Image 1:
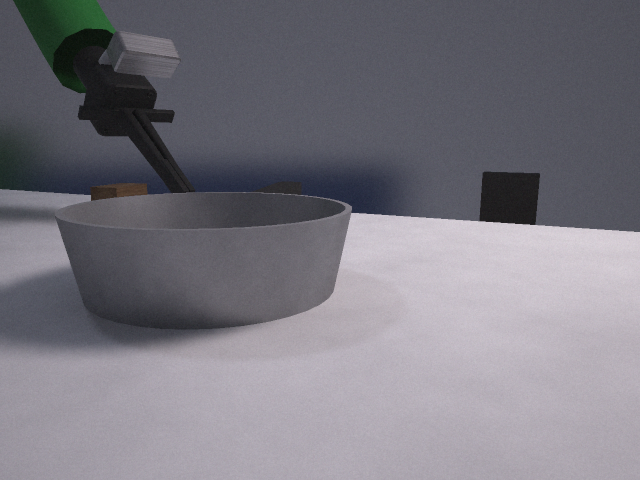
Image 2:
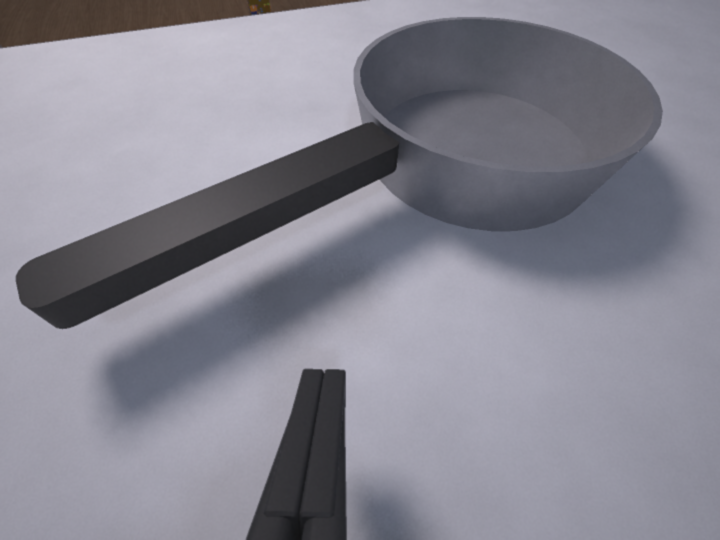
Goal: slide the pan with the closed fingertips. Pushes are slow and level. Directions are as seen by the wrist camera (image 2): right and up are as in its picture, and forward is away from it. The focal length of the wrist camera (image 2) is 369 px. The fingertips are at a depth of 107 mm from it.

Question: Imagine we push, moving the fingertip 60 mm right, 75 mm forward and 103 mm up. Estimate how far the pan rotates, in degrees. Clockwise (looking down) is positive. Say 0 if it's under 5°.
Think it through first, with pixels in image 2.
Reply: The push goes from [324, 390] to [460, 132].
In image 2, it goes mostly up.
The center of mass is at [470, 133]. Projected to the push's height, it's at [477, 109].
The push's line passes through the center of mass.
Pushing up, through the center of mass, slides it with almost no turn.
Answer: 0

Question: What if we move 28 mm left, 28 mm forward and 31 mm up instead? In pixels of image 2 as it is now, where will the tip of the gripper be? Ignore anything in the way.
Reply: [255, 280]

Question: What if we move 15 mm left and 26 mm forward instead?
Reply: [291, 367]
